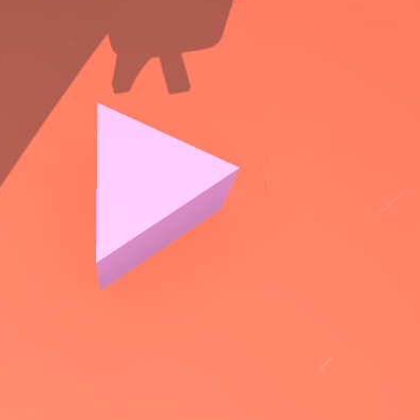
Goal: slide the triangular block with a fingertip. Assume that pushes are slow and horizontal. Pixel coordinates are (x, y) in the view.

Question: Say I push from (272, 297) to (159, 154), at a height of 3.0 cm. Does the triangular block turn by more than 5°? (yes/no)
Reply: yes
